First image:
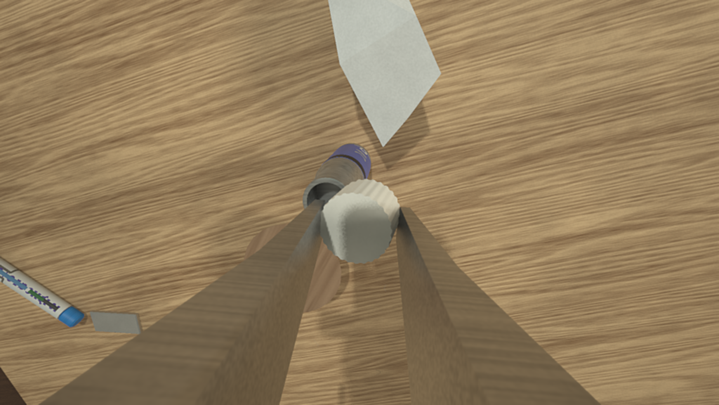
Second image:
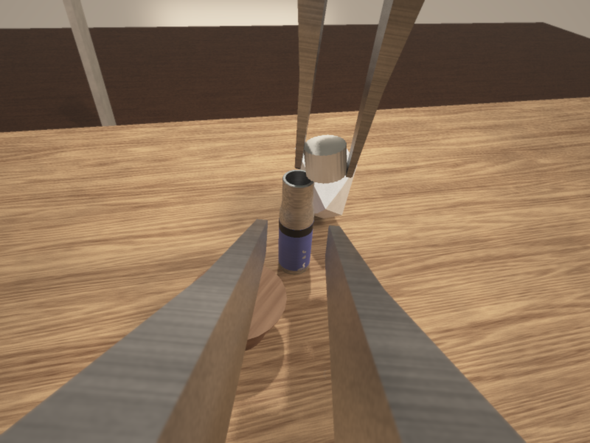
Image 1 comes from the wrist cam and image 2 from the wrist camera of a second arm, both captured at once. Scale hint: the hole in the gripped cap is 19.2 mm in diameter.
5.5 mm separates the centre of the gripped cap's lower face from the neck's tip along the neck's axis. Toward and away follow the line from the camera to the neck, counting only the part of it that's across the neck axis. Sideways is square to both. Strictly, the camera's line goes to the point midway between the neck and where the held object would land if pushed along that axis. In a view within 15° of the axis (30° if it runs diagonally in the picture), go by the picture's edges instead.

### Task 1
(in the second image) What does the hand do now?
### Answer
Tilt the gripped cap's back end 8.6° right, pivoting on its leading end. Move the gripped cap 15.2 mm left. Then slide it straight on.
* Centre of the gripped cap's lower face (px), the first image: (367, 211)
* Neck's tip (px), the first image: (327, 202)
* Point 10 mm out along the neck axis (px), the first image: (321, 212)
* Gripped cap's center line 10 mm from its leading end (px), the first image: (360, 221)
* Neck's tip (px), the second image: (298, 178)
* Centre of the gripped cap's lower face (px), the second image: (326, 172)
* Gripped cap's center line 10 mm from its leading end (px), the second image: (325, 156)
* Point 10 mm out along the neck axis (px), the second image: (299, 162)
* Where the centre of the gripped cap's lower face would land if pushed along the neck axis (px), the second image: (325, 180)
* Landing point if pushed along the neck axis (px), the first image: (368, 205)
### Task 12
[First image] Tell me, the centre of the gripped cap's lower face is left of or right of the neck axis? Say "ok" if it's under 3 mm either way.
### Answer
Right
